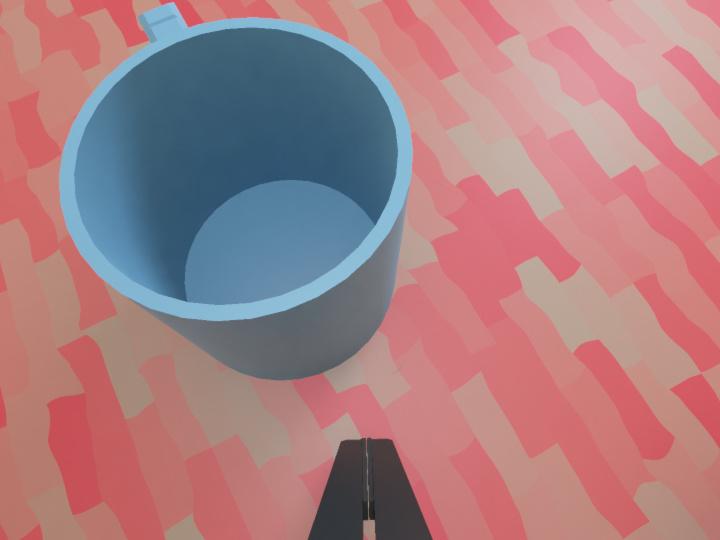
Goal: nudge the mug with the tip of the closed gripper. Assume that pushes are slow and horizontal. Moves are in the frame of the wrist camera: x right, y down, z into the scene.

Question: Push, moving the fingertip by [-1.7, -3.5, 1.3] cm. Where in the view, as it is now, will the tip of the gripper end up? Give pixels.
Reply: [318, 337]

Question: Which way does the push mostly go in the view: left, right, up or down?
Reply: up

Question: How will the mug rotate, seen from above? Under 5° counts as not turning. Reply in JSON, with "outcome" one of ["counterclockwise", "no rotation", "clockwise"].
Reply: {"outcome": "no rotation"}
